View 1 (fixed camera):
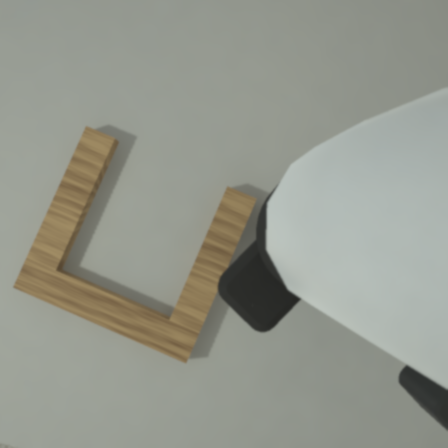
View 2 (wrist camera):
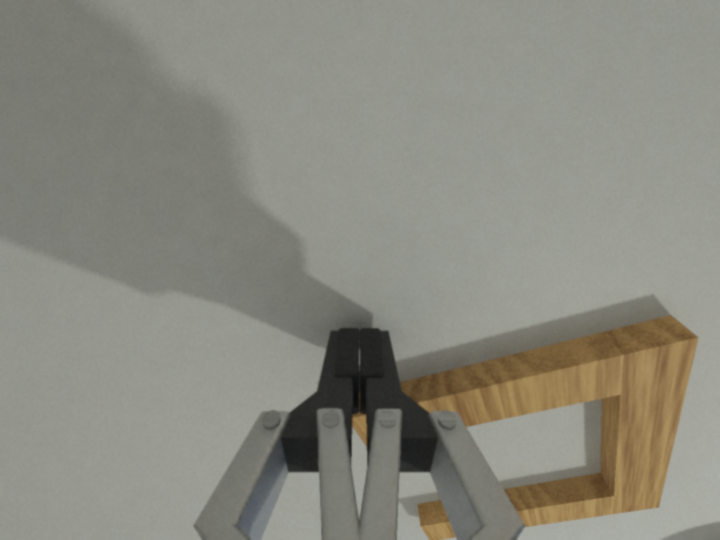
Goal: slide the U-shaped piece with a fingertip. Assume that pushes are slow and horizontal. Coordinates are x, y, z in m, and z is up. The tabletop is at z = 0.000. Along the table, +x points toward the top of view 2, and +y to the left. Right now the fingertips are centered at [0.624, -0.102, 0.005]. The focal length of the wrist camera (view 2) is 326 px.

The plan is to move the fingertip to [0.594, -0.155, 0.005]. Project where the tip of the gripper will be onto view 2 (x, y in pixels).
[485, 400]

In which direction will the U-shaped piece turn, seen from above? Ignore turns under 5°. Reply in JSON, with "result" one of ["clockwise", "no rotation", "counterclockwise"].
{"result": "no rotation"}

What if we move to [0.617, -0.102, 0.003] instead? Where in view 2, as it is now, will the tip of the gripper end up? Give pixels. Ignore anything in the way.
[359, 357]

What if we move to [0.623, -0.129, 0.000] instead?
[430, 342]

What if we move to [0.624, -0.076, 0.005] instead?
[286, 347]
